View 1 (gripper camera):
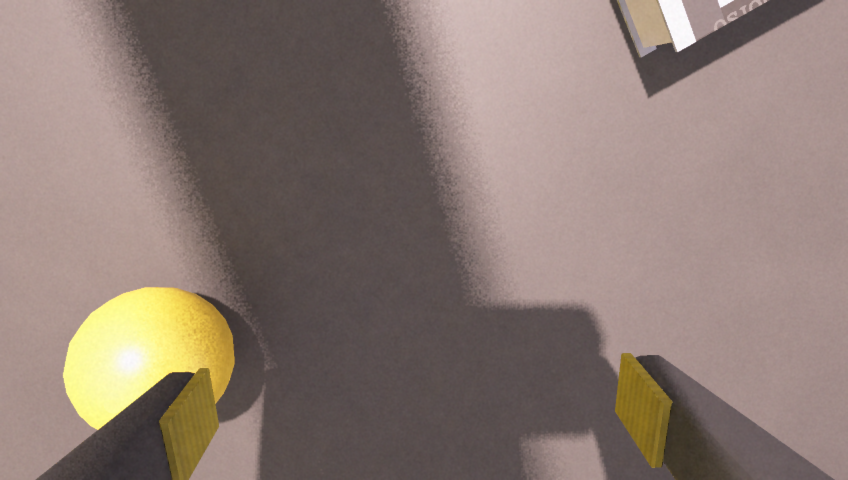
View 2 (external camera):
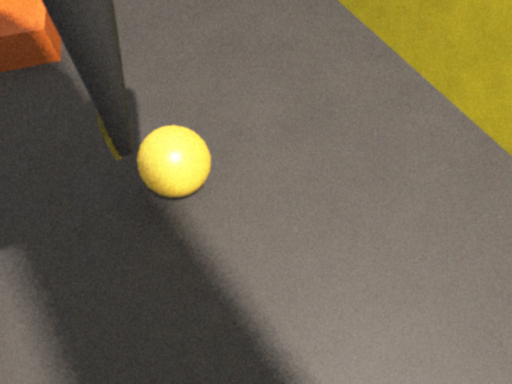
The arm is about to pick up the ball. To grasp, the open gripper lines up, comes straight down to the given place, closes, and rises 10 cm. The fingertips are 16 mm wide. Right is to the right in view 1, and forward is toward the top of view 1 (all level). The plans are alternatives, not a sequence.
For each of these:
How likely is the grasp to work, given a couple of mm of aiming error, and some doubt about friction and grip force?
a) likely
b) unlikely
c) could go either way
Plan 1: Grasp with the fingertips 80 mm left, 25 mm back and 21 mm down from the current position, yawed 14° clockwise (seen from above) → b
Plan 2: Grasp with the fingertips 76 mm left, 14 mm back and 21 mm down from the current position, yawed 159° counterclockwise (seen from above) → a
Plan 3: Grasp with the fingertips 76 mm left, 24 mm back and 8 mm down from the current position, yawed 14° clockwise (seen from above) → b
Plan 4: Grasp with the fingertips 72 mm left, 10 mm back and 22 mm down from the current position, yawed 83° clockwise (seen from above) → a
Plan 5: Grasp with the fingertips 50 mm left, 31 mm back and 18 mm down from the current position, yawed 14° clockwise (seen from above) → b
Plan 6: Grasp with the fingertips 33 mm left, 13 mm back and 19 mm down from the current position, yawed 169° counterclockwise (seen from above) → b
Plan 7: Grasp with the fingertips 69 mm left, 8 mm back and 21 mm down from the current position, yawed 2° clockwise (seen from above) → a
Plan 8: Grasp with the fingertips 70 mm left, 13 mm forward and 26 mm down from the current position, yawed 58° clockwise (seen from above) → c
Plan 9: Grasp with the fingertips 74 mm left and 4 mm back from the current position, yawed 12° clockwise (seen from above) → b
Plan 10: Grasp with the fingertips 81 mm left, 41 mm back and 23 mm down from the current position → b
